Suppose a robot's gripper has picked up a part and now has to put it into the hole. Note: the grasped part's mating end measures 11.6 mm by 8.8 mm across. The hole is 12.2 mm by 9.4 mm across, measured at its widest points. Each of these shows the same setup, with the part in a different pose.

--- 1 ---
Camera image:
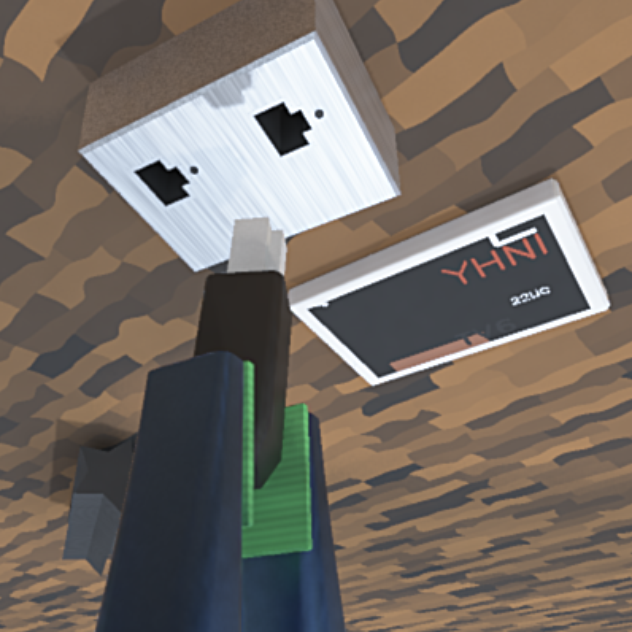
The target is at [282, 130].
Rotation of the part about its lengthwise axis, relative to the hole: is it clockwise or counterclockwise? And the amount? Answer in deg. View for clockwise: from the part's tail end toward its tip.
Clockwise, 19.8 degrees
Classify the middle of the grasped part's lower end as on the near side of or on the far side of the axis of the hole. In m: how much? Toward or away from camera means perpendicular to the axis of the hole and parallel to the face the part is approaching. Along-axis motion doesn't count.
Far side, 0.0024 m
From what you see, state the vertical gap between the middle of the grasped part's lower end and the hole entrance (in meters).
0.0279 m

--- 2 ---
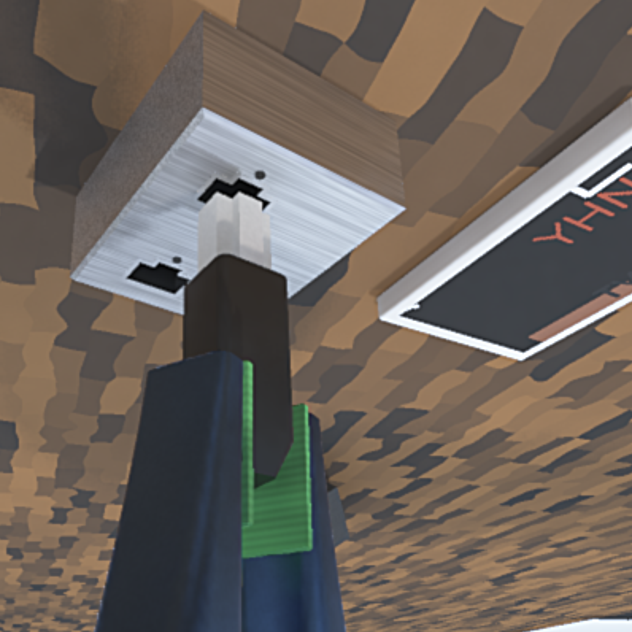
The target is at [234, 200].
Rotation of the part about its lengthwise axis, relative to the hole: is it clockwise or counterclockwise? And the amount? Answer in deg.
0.0 degrees
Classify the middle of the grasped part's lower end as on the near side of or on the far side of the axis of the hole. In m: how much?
Near side, 0.0002 m
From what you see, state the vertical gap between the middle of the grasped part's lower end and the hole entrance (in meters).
0.0029 m

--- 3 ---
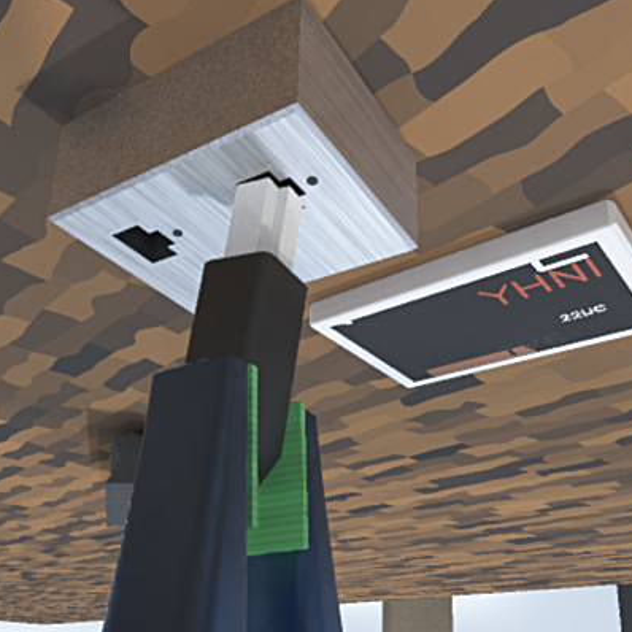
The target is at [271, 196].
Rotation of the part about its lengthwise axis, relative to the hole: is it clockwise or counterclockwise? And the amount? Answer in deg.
Clockwise, 2.8 degrees
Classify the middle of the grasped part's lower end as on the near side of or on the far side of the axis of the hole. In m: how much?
Far side, 0.0001 m
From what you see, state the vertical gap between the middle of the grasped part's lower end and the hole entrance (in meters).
0.0006 m

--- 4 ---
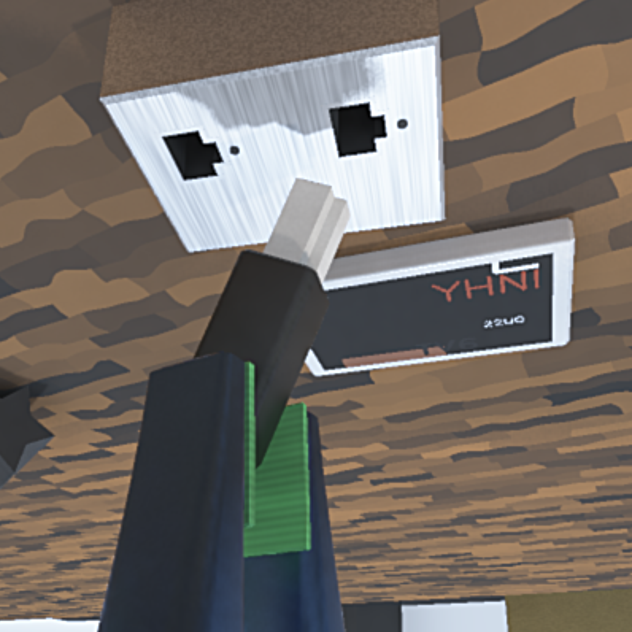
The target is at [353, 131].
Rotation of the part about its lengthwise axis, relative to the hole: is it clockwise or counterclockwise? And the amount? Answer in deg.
Clockwise, 1.0 degrees
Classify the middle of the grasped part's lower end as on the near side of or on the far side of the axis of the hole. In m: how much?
Far side, 0.0010 m
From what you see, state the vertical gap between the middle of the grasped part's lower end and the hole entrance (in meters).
0.0138 m

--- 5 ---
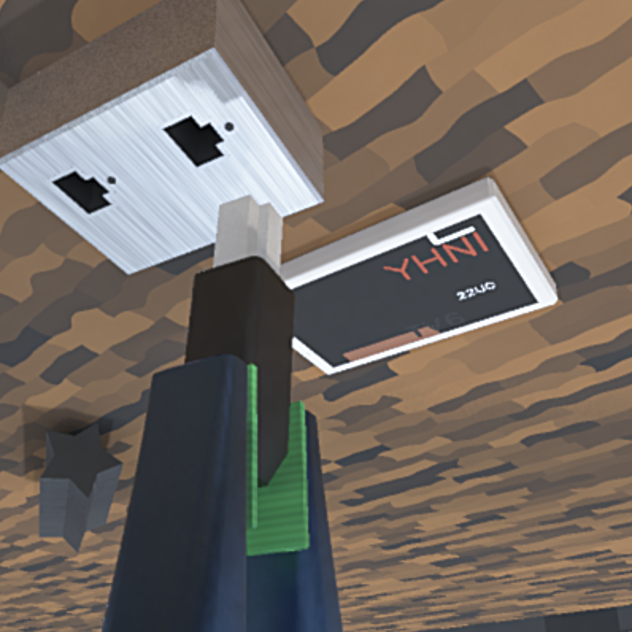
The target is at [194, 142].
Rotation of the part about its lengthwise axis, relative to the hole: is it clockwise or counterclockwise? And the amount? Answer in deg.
Clockwise, 0.8 degrees
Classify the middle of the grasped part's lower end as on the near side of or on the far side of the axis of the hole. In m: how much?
Near side, 0.0059 m
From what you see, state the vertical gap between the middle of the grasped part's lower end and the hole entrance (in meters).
0.0235 m

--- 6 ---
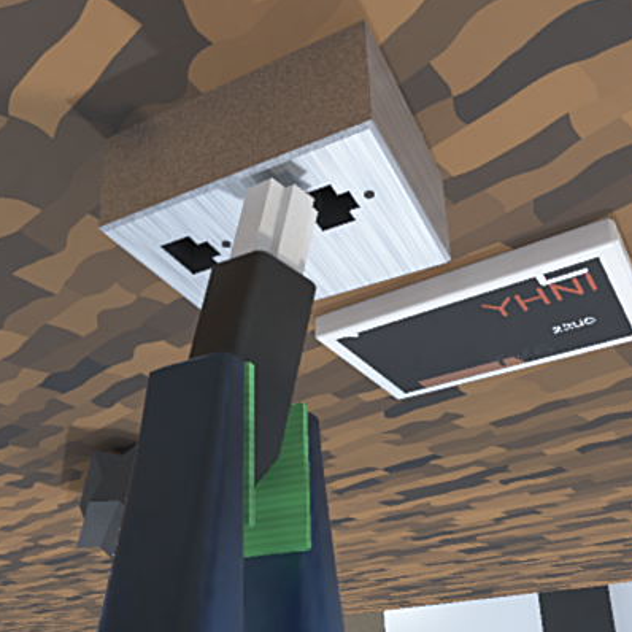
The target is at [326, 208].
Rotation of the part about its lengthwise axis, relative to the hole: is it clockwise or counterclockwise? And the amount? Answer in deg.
Counterclockwise, 17.8 degrees
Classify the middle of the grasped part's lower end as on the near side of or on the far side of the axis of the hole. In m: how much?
Near side, 0.0067 m
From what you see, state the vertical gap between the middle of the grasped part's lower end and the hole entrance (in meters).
0.0025 m

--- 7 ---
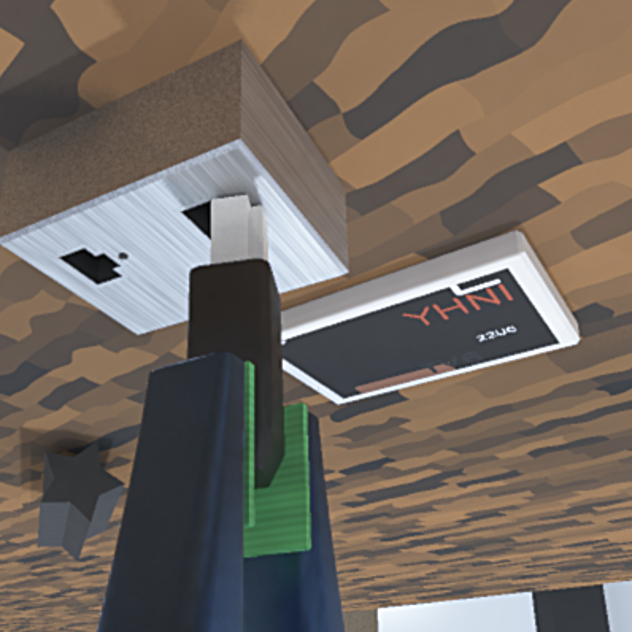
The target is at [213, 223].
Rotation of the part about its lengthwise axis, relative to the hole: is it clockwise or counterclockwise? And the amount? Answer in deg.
Clockwise, 18.4 degrees
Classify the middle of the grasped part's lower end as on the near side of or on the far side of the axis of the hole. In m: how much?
Near side, 0.0033 m
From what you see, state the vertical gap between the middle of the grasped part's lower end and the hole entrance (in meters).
0.0010 m

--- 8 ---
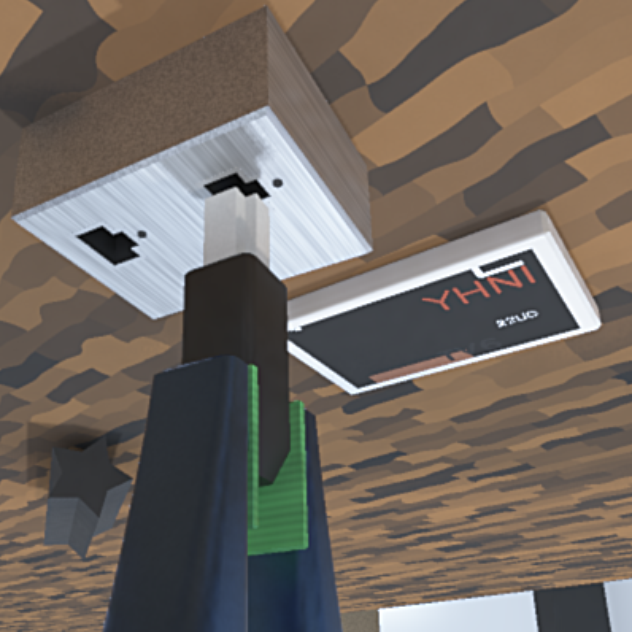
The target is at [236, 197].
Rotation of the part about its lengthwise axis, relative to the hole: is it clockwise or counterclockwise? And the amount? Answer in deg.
0.0 degrees
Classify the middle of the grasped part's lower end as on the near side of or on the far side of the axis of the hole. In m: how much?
0.0000 m
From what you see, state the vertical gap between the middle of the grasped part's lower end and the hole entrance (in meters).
0.0027 m
